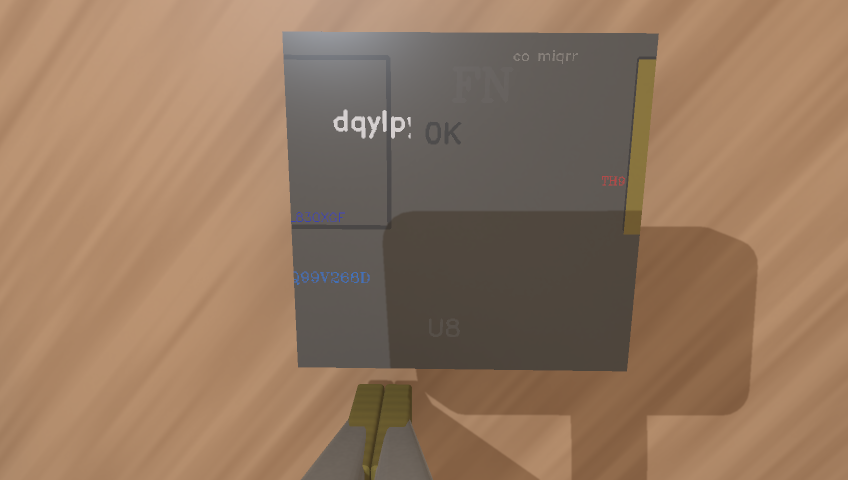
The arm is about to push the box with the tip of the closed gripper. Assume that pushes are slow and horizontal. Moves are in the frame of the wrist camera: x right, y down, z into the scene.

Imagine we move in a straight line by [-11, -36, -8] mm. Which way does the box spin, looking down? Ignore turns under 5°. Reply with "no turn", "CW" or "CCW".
CW
